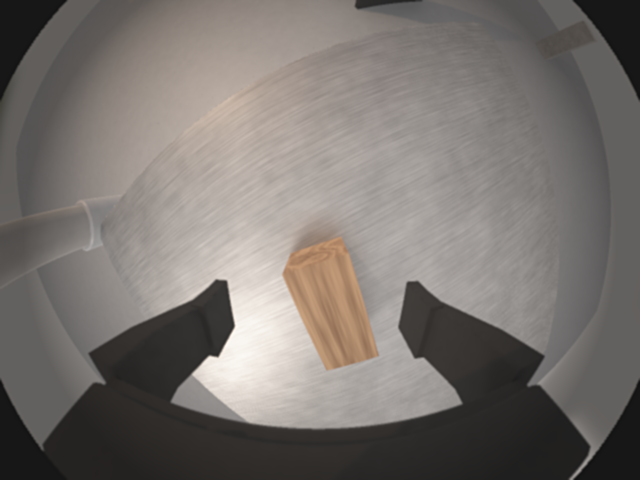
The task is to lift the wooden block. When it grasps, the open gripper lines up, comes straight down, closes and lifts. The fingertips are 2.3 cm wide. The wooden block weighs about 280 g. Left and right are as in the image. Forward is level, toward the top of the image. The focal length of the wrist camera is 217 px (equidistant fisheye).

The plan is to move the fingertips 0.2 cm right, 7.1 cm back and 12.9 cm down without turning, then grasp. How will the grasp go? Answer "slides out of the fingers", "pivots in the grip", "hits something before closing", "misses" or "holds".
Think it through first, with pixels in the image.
Open fingertips: (284, 301) and (353, 302)
Their height above the table: 2.2 cm
Way in: a finger hits the wooden block at (359, 332).
Answer: hits something before closing

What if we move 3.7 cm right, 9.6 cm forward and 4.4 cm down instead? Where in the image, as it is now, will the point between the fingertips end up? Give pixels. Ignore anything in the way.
(378, 116)

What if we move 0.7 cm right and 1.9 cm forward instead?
(334, 269)
